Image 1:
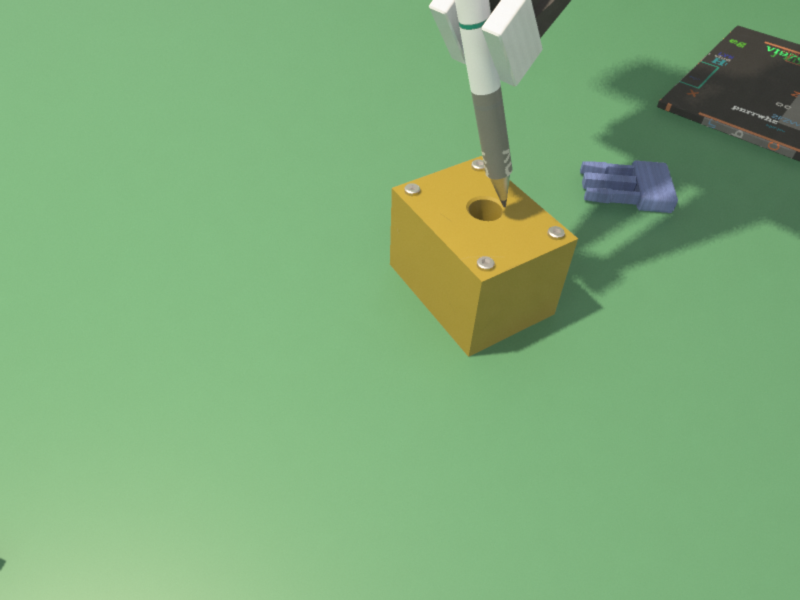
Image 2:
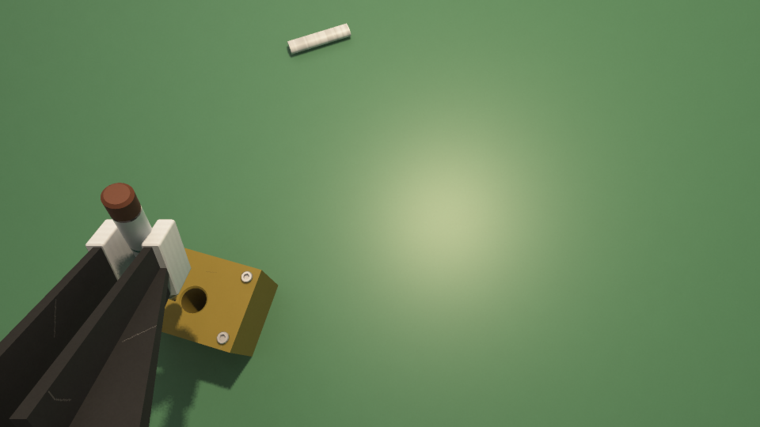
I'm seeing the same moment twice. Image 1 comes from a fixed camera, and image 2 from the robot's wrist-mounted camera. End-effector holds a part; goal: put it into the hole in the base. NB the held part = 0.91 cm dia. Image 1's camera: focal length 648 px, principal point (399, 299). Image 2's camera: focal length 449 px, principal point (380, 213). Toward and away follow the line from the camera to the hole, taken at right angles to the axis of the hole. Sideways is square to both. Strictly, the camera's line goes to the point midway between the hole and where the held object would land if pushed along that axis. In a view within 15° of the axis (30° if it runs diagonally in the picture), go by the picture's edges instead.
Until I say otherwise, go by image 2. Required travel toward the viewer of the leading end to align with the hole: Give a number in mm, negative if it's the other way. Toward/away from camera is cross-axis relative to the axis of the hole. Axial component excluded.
6.4
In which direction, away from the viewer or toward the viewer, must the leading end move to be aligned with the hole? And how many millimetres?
toward, 6.4 mm
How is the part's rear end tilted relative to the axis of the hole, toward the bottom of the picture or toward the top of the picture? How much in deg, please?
up, 13 deg
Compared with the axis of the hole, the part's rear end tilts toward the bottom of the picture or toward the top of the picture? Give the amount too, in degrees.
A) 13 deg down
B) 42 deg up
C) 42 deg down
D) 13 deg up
D
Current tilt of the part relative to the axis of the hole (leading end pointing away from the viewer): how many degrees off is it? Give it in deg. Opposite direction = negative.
9
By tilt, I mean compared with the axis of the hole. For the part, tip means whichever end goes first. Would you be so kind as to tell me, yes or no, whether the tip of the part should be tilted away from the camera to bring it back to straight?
No
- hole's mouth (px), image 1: (485, 208)
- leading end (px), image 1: (504, 206)
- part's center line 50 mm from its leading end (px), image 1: (484, 76)
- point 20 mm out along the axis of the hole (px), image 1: (493, 162)
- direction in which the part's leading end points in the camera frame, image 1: [0.24, 0.68, 0.70]
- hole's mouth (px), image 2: (193, 300)
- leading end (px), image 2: (174, 300)
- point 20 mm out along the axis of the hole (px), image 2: (175, 293)
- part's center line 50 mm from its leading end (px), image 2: (152, 259)
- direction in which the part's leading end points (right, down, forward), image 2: [-0.22, 0.48, 0.85]
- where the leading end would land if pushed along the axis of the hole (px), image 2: (178, 301)
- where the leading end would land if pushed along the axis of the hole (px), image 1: (502, 216)
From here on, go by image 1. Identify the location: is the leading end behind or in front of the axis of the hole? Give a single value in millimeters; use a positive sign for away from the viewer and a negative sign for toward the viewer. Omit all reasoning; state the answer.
-3.0
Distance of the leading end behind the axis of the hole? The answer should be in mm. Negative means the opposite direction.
-3.0
